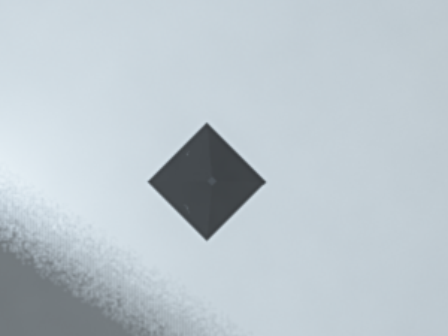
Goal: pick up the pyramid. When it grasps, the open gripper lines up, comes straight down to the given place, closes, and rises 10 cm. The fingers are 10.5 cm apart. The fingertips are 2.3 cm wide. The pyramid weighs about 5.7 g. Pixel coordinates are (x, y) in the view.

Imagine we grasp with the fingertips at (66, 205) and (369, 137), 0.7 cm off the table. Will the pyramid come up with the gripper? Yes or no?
No
